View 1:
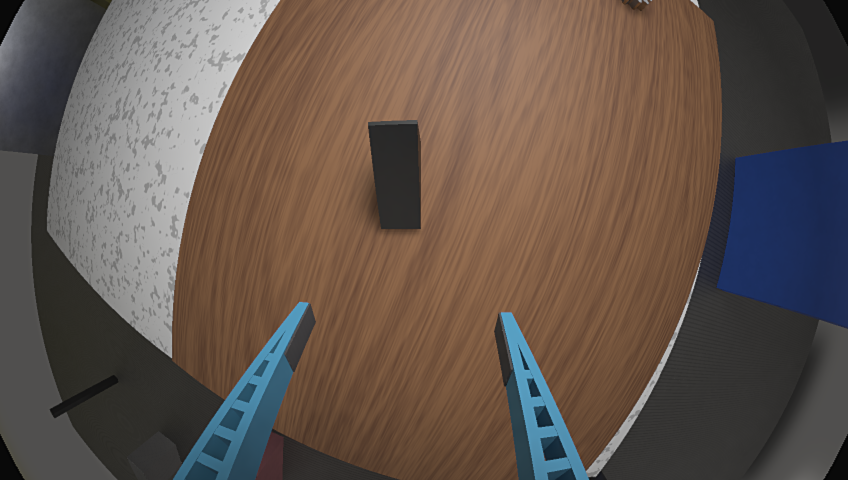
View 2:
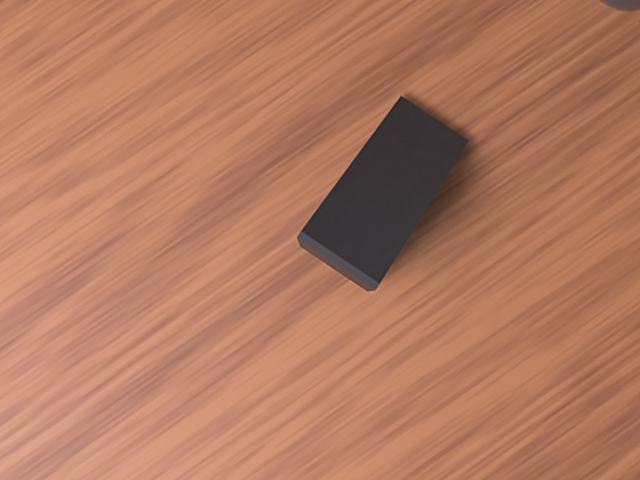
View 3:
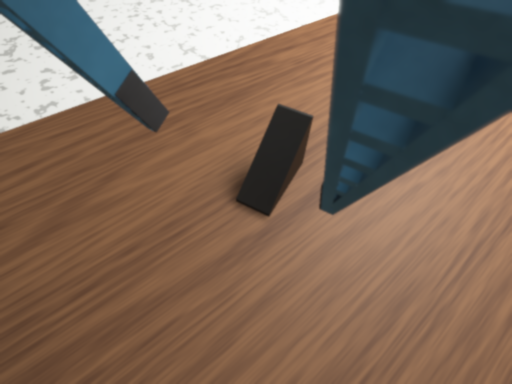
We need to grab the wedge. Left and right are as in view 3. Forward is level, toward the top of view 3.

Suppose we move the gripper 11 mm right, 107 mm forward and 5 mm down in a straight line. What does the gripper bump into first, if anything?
Nothing
